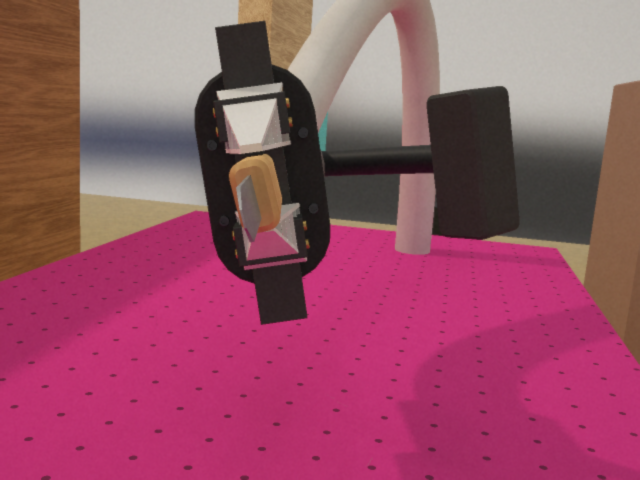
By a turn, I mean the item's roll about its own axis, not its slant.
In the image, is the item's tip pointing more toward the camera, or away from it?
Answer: toward
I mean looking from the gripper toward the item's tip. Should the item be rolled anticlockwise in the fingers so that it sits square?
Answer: yes
